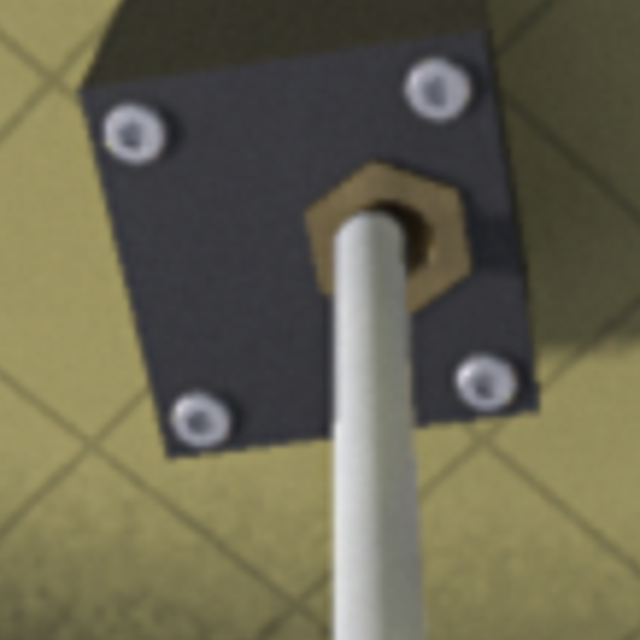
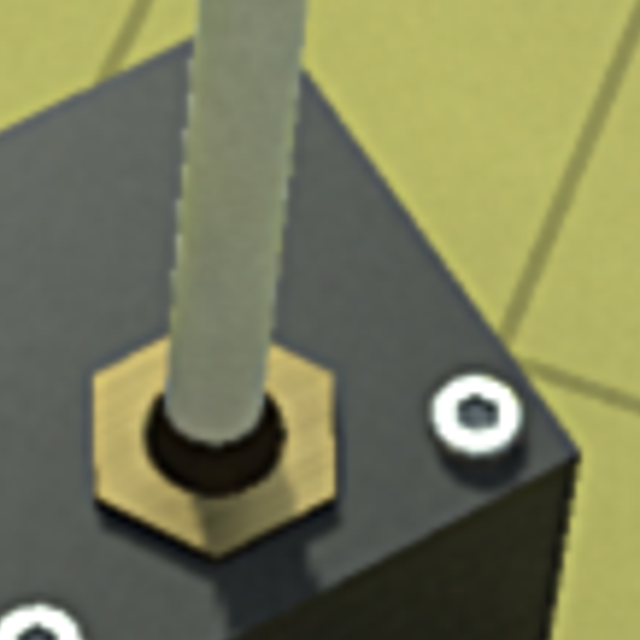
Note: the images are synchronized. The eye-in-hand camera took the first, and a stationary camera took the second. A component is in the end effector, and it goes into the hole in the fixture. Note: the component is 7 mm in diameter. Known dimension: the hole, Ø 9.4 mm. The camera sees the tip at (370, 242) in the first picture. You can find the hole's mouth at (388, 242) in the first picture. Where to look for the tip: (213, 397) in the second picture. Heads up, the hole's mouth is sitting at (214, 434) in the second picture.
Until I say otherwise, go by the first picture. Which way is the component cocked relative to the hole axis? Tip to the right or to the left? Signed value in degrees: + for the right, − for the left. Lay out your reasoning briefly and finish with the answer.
Tip at (370, 242)
50 mm back along its center line: (376, 498)
If it were straight, that would be at (350, 498)
The difference has a component of 26.4 px to the right
At about 11.78 px/mm, that's 26.4 / 11.78 = 2.2 mm
Its tail end leans asin(2.2 / 50) = 3° that way, so its tip points to the left
=> -3
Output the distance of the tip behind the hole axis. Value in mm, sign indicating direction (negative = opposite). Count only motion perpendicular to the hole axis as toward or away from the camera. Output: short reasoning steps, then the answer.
The first picture: tip at (370, 242), hole at (388, 242)
The second picture: tip at (213, 397), hole at (214, 434)
Let g be the gap along the axis, d the offset away from the first picture's camera, and s the offset to the right in the first picture
s ≈ -2.0 mm
In the first picture it looks 0.2 mm out along the axis: 0.43 g + 0.9 d + 0.01 s = 0.2
In the second picture it looks 2.6 mm out along the axis: 0.49 g - 0.31 d - 0.81 s = 2.6
Solving: g = 1.7 mm, d = -0.5 mm
=> -0.5
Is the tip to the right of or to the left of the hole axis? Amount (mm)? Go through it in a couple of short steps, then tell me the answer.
Tip at (370, 242), hole at (388, 242)
Gap along the axis ≈ 1.6 mm
Pushed straight in, it lands at (370, 236)
Its miss has a component of 18.0 px to the left
Scale that way ≈ 9.11 px/mm
Offset = 18.0 / 9.11 = 2.0 mm
=> Left, 2.0 mm
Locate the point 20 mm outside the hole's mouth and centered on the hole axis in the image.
(383, 328)
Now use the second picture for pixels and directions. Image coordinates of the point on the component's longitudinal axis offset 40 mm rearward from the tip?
(241, 113)
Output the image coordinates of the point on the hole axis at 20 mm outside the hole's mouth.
(222, 289)
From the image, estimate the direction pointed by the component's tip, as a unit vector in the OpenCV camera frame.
[-0.07, 0.55, 0.83]
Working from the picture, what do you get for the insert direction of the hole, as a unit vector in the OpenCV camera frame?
[-0.05, 0.58, 0.81]
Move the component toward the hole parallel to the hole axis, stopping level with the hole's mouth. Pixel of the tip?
(213, 408)
